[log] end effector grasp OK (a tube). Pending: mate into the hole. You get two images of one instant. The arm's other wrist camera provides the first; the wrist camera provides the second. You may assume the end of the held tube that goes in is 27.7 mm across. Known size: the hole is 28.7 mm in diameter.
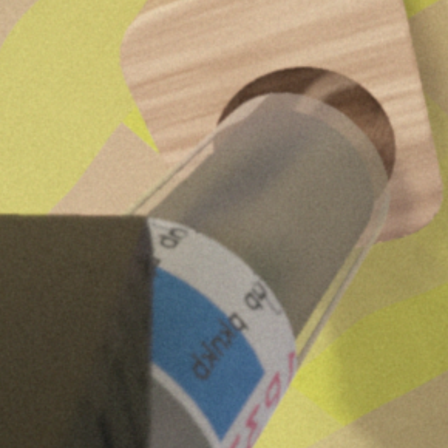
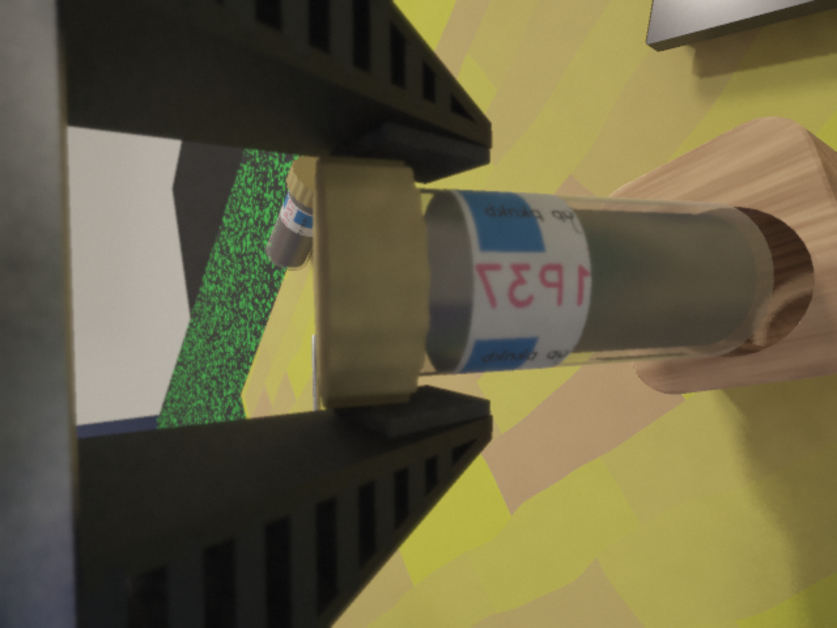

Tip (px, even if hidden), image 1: x=301, y=179
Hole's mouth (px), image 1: x=303, y=155
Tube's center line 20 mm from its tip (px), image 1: x=239, y=255
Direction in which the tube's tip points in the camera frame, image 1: [0.41, -0.58, 0.70]
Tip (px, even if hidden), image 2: x=701, y=280
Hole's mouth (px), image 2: x=719, y=282
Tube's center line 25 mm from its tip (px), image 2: x=583, y=281
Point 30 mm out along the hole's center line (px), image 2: x=639, y=277
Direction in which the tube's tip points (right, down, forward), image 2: [0.96, -0.03, 0.28]
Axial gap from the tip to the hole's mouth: 7.9 mm
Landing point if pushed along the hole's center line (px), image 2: x=719, y=281
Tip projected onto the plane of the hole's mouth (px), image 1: x=303, y=154

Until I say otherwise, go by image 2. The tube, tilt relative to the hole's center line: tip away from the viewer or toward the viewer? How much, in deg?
21 degrees toward

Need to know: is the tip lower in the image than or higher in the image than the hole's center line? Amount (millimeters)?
0.2 mm higher

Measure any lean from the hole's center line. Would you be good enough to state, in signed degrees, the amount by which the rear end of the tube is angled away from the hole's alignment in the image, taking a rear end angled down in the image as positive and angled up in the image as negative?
+3°

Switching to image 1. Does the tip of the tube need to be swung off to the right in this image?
No.

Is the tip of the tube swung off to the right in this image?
Yes.
